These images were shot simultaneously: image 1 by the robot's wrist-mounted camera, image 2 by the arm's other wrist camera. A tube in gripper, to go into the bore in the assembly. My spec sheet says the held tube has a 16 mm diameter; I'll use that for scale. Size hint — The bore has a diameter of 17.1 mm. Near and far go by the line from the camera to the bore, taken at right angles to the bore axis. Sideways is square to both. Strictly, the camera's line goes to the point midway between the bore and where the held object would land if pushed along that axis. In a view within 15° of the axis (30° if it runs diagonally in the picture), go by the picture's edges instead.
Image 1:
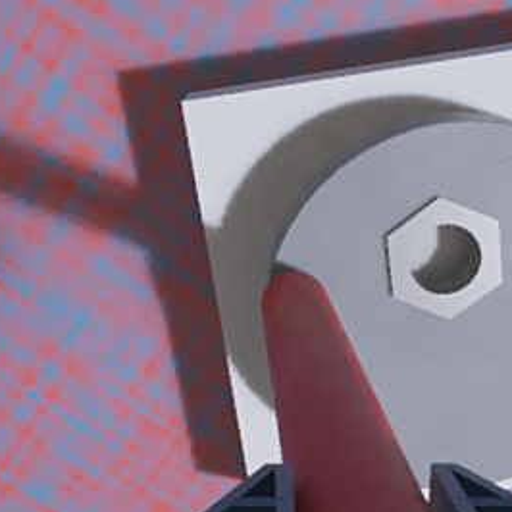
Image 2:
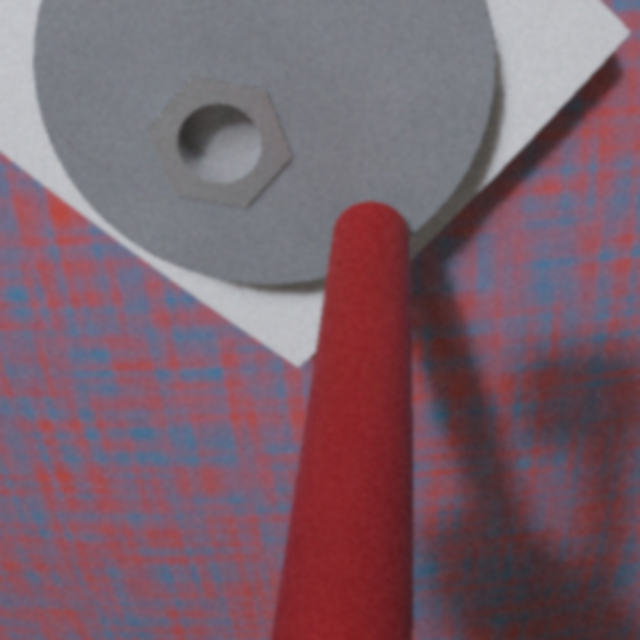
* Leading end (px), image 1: [294, 304]
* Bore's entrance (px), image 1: [445, 259]
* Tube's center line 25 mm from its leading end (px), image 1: [302, 330]
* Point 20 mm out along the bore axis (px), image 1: [461, 284]
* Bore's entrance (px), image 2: [219, 144]
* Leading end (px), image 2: [371, 235]
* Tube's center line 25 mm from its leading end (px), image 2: [367, 303]
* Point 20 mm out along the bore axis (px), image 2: [207, 184]
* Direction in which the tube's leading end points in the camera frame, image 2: [0.10, -0.37, 0.92]
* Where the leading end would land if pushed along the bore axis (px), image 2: [370, 231]
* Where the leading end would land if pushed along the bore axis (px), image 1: [294, 302]
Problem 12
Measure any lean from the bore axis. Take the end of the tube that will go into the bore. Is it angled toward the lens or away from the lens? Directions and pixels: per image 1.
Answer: Away from the lens
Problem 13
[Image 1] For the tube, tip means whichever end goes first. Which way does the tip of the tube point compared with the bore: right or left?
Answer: Left
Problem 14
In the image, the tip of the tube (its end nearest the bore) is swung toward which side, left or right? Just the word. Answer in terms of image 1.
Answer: left
